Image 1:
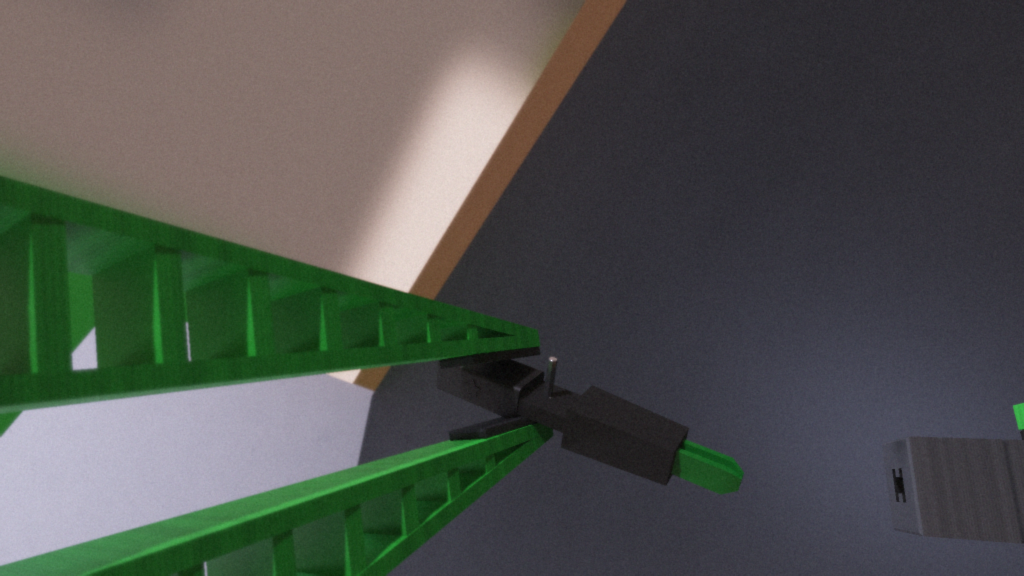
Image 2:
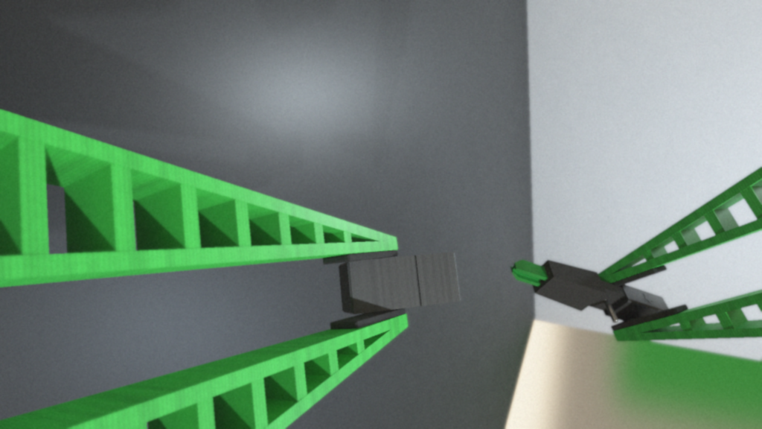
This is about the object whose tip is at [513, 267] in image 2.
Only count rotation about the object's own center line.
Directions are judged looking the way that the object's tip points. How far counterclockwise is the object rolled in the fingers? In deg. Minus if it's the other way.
-17
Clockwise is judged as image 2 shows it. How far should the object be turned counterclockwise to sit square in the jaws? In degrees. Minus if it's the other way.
-17
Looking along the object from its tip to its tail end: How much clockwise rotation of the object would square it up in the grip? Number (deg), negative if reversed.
17
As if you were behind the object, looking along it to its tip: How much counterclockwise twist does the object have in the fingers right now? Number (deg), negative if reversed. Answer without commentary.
-17
